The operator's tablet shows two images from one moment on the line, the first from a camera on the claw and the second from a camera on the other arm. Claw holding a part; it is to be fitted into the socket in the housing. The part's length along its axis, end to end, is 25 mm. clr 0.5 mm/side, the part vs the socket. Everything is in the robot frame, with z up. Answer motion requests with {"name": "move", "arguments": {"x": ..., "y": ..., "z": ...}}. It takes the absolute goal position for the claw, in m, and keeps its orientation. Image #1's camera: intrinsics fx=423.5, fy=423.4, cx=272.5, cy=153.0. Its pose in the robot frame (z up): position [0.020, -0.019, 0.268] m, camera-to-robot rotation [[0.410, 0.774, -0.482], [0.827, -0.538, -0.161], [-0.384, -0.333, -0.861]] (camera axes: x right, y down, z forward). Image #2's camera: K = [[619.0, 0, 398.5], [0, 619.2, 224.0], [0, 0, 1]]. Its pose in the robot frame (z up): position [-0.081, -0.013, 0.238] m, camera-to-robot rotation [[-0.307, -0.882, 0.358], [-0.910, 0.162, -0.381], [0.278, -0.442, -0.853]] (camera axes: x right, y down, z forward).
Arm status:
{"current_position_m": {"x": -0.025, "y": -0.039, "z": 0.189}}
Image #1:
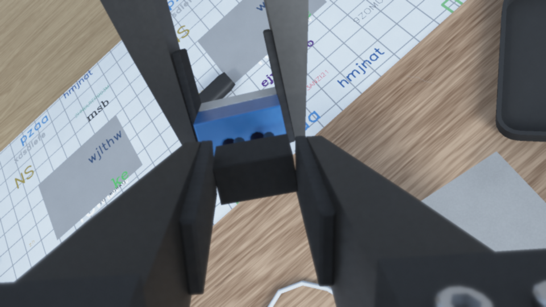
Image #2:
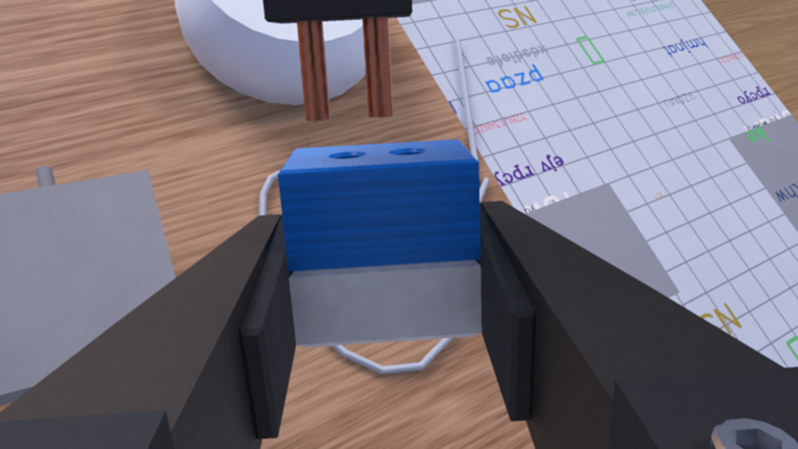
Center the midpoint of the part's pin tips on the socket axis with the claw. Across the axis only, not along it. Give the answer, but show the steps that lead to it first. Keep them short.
Now at {"x": -0.025, "y": -0.039, "z": 0.189}
Move by {"x": 0.000, "y": -0.004, "z": 0.000}
x: -0.025 + 0.000 = -0.025
y: -0.039 - 0.004 = -0.043
z: 0.189 + 0.000 = 0.189
So: {"name": "move", "arguments": {"x": -0.025, "y": -0.043, "z": 0.189}}
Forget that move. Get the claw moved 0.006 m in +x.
{"name": "move", "arguments": {"x": -0.019, "y": -0.039, "z": 0.189}}
